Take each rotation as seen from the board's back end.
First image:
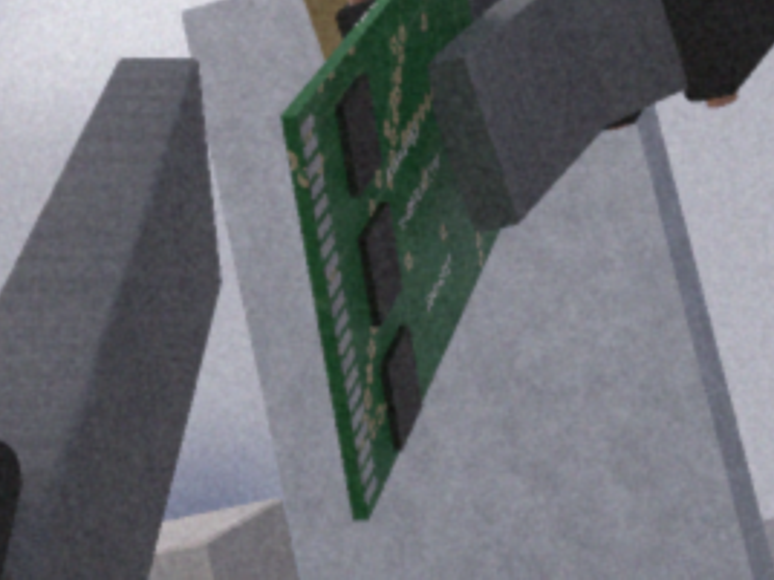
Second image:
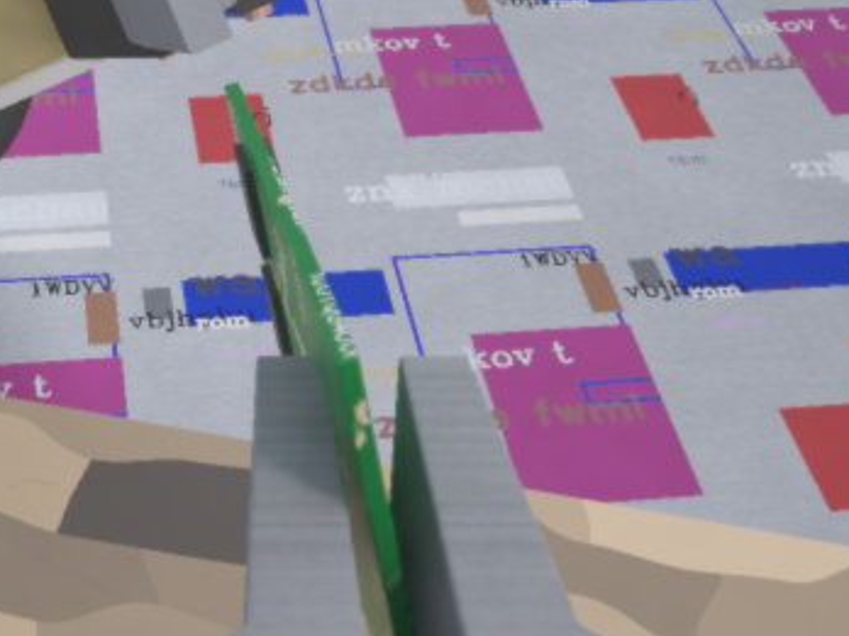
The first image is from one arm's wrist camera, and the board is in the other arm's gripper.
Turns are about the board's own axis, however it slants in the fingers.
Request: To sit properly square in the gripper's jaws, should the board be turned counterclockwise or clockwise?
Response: clockwise
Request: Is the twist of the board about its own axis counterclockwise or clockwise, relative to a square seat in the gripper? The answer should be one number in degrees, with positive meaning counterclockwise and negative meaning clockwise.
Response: +12
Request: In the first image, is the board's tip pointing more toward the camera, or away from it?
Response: toward
